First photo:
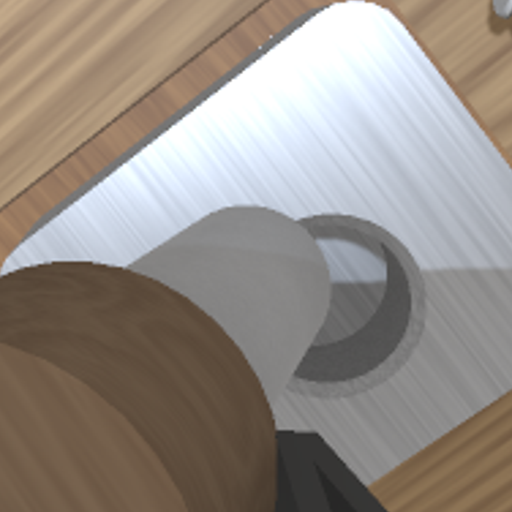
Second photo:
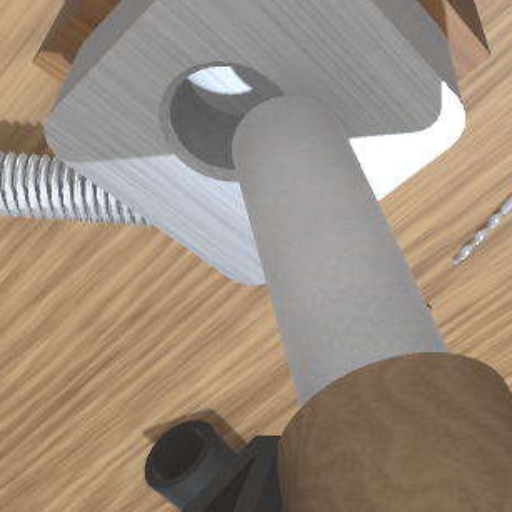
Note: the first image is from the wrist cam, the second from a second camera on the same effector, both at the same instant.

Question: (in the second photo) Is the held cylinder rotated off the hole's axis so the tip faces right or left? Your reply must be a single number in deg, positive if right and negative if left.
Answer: -12

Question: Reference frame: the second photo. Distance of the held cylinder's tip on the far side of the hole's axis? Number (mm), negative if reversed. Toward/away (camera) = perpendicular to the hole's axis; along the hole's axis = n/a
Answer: 1

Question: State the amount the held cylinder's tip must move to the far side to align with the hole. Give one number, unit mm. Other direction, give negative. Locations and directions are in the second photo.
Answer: -1

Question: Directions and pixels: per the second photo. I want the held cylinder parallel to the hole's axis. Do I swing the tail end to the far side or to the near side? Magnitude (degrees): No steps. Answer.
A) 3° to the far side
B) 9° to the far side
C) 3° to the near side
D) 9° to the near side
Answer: A
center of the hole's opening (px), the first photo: (329, 307)
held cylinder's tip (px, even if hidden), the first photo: (249, 284)
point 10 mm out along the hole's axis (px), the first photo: (336, 322)
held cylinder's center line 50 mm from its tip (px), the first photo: (172, 363)
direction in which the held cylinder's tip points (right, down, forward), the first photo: [0.35, -0.18, 0.92]
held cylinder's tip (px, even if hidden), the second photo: (288, 144)
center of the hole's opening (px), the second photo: (228, 125)
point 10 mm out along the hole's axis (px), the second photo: (224, 150)
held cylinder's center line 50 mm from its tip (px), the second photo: (341, 289)
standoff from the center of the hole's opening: 2 mm
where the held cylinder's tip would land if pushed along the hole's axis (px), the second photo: (288, 138)
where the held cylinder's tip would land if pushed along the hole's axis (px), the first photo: (248, 280)

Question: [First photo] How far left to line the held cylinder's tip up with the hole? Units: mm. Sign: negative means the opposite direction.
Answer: -12

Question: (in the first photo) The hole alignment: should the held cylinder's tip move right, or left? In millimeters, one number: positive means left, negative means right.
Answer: -12
